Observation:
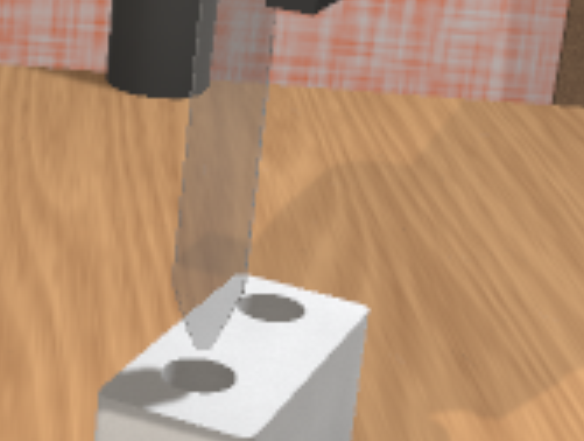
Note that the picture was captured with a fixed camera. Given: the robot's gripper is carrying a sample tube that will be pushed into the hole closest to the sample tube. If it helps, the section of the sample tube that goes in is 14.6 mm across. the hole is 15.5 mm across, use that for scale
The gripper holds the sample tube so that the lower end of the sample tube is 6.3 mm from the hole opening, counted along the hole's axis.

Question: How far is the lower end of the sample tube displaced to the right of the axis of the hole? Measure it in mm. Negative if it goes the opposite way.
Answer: 0
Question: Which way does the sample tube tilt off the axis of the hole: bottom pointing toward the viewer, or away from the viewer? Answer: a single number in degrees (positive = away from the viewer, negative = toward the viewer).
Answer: 0
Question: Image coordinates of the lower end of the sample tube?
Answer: [202, 346]
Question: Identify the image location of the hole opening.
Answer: [198, 375]
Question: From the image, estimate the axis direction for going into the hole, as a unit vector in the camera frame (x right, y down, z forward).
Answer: [-0.11, 0.95, 0.29]
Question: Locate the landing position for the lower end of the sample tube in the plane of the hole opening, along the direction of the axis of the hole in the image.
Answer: [198, 375]
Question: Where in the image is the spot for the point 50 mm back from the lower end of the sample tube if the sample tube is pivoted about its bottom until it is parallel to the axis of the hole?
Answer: [227, 111]
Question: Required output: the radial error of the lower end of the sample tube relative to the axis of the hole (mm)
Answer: 0 mm
